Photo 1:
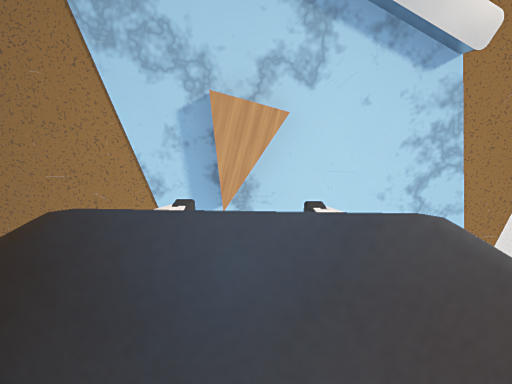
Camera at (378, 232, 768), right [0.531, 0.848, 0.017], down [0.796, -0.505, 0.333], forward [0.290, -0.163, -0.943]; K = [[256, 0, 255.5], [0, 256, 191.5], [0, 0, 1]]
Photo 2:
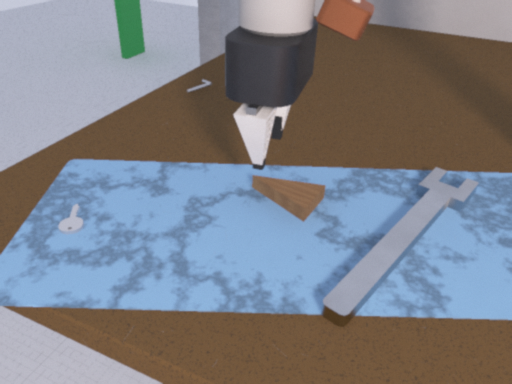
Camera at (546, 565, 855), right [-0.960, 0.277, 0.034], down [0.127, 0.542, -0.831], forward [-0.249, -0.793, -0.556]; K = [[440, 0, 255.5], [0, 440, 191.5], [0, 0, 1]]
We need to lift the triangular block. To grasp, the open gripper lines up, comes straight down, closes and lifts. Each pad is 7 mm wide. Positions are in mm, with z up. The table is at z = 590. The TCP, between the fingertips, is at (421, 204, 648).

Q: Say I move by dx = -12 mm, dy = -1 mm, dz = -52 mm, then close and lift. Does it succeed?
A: Yes.

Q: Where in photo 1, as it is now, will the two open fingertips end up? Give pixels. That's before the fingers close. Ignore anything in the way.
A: (199, 165) and (279, 166)
